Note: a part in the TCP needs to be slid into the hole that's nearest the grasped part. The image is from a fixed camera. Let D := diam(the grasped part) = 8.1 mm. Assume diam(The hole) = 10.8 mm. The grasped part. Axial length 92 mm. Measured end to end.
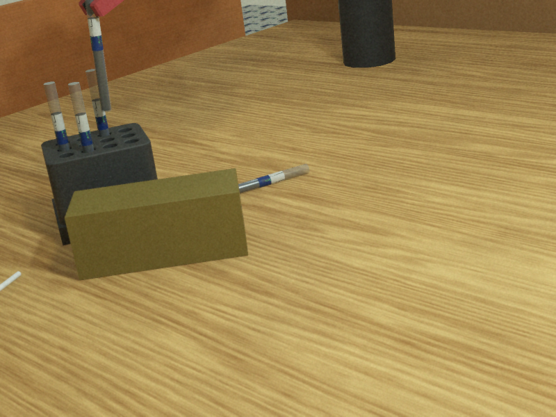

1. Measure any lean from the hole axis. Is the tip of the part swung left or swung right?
It's swung left.
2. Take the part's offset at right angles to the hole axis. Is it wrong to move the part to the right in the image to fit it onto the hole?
Yes
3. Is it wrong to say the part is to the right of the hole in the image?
No
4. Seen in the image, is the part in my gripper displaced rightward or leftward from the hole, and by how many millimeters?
Rightward, 3.8 mm
